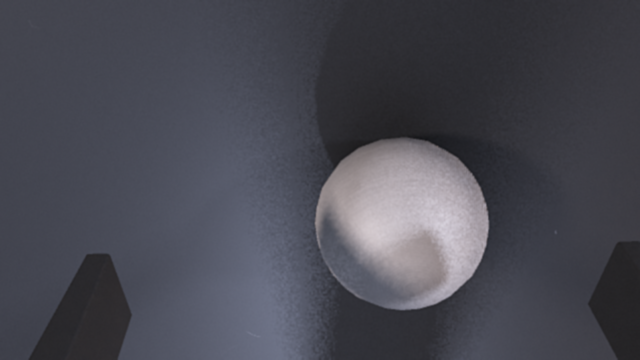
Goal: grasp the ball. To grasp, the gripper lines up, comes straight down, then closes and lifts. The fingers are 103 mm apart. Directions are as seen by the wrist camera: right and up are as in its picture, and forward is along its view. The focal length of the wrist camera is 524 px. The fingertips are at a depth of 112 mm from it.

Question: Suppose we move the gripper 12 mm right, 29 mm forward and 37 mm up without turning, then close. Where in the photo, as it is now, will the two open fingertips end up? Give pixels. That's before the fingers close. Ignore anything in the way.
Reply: (206, 125) and (589, 117)

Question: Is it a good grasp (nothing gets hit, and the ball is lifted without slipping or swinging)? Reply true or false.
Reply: false
